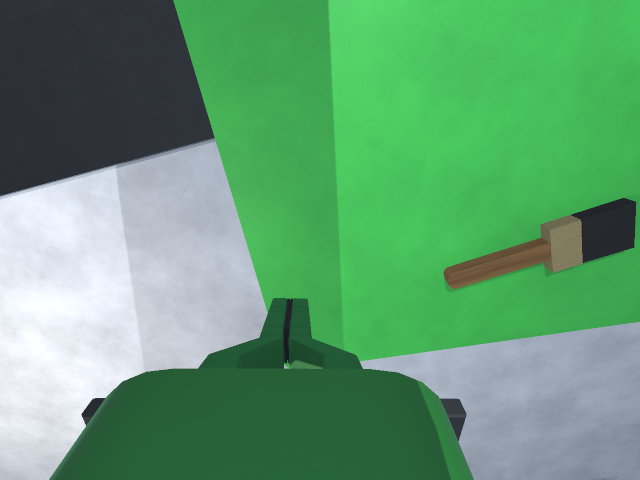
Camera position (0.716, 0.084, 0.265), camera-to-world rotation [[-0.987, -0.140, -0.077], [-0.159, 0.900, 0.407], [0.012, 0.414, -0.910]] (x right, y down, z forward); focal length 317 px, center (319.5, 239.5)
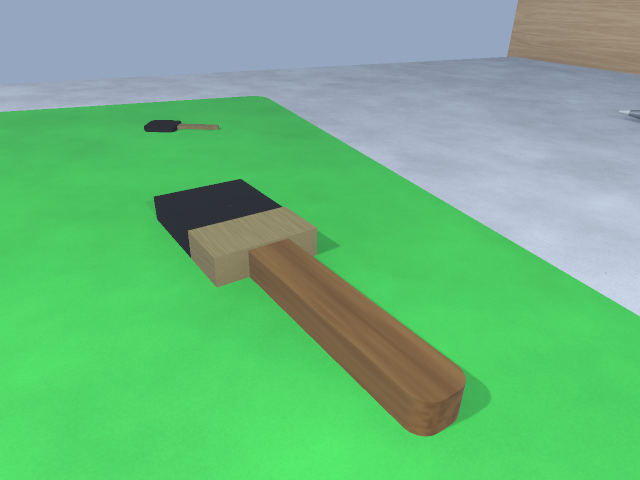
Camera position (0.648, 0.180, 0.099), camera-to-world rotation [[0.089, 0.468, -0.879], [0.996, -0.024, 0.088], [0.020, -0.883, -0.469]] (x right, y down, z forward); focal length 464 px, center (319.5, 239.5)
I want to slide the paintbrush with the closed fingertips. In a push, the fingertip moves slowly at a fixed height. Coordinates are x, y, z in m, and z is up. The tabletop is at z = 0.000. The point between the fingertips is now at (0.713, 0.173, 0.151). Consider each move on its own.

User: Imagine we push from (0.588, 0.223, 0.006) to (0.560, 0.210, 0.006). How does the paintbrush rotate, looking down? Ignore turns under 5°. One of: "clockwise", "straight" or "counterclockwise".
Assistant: straight

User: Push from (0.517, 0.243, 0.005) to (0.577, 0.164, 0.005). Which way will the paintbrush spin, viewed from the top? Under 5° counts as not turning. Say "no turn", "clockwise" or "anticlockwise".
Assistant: clockwise

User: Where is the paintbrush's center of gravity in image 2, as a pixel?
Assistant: (264, 252)

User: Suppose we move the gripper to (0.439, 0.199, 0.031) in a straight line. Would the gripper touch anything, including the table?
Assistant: No.

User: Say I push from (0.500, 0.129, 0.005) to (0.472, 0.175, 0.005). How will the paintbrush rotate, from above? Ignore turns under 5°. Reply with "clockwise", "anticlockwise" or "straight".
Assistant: clockwise

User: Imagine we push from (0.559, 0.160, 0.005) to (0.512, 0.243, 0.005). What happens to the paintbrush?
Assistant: It slides, and turns counterclockwise by about 35° (seen from above).

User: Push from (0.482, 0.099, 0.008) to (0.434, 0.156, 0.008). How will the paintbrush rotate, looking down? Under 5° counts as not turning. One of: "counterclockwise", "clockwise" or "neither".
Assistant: clockwise
